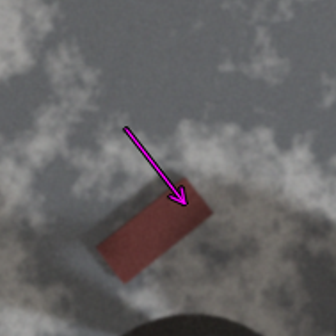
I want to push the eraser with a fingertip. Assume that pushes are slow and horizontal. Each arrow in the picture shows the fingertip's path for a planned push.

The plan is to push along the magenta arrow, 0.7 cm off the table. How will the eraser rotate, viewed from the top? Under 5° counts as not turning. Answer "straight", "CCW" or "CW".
CW

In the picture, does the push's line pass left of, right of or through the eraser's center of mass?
Right of it

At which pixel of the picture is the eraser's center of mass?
(154, 229)

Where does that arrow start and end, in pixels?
From (126, 129) to (184, 203)
